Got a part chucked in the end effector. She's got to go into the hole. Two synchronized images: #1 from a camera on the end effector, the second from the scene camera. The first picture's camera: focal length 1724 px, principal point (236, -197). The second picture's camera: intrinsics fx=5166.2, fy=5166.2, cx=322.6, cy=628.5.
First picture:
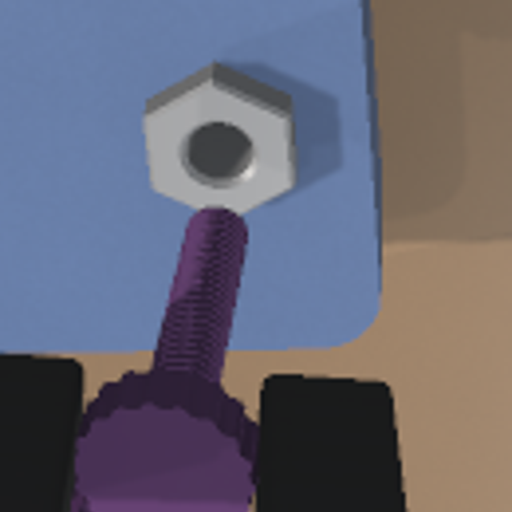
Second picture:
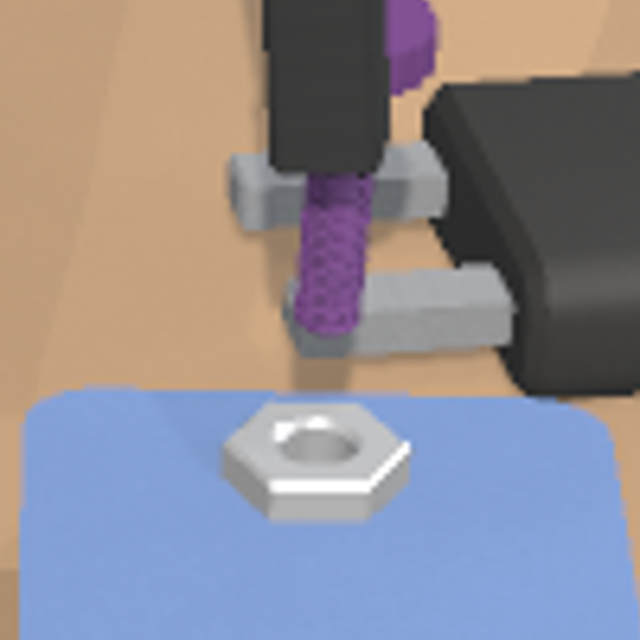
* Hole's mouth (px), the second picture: (316, 441)
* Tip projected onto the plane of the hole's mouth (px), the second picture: (320, 436)
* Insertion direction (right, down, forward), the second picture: [-0.05, 0.84, 0.54]
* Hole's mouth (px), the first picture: (219, 154)
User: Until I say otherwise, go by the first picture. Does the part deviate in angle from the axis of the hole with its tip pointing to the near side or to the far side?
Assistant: Near side
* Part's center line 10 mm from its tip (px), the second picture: (337, 200)
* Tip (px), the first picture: (218, 230)
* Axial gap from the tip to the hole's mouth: 9.9 mm
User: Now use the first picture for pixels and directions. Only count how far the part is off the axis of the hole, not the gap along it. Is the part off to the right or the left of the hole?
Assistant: It's off to the right.
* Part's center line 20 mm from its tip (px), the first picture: (175, 420)
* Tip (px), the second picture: (327, 319)
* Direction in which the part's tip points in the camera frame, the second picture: [-0.07, 0.81, 0.58]
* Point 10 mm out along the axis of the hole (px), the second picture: (323, 323)
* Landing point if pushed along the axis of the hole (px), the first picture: (229, 157)
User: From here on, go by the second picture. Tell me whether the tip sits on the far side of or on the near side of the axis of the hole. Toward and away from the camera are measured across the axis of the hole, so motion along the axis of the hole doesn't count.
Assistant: Far side
